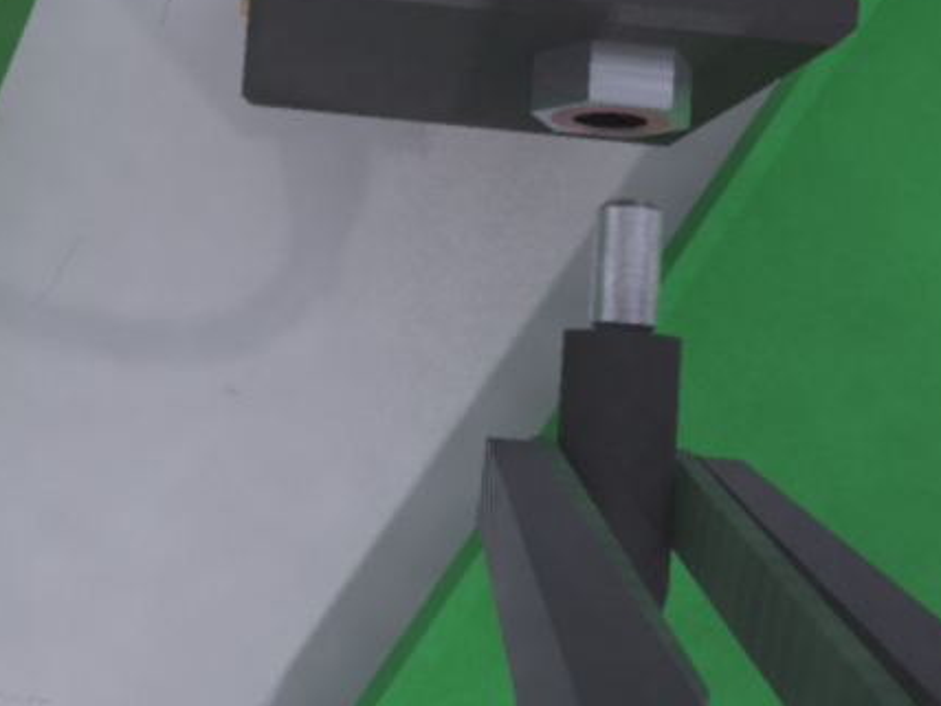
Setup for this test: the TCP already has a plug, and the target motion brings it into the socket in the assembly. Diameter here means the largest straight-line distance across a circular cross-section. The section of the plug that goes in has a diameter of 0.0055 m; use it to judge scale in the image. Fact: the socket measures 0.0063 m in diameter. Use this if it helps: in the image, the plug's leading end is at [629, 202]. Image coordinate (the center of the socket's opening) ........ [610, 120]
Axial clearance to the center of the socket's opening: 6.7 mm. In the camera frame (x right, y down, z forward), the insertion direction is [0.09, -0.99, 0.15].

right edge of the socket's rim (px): [648, 121]
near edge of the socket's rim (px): [610, 111]
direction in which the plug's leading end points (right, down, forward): [0.09, -0.99, 0.14]
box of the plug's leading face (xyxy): [606, 198, 653, 206]
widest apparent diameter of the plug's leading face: 47 px
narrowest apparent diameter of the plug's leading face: 8 px
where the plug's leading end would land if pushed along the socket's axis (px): [634, 123]
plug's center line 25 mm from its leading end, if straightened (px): [613, 508]
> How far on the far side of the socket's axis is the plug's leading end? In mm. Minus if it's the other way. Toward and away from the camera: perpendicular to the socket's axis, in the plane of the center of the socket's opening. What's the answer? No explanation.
+0.9
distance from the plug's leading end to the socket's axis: 2.1 mm
